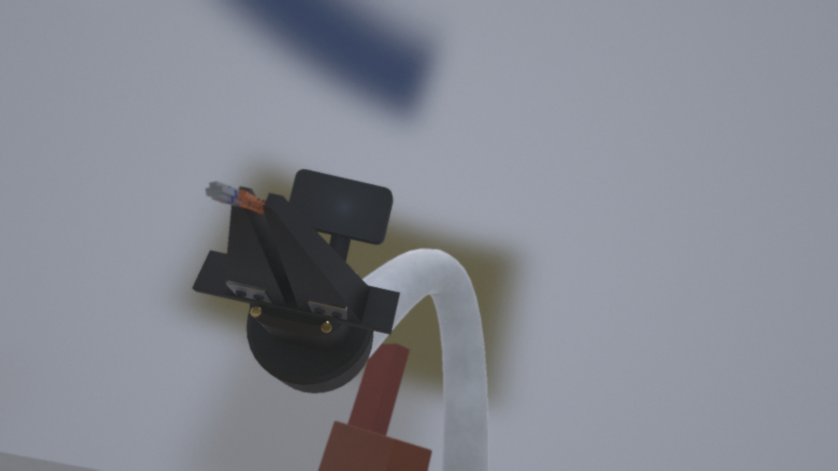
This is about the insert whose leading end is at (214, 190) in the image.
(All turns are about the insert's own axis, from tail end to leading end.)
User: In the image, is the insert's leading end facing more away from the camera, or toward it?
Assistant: Toward
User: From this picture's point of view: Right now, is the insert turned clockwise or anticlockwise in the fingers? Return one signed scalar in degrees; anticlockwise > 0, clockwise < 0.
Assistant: 24.4
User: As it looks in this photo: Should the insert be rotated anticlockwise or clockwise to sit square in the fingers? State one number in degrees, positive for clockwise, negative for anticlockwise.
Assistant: 24.4
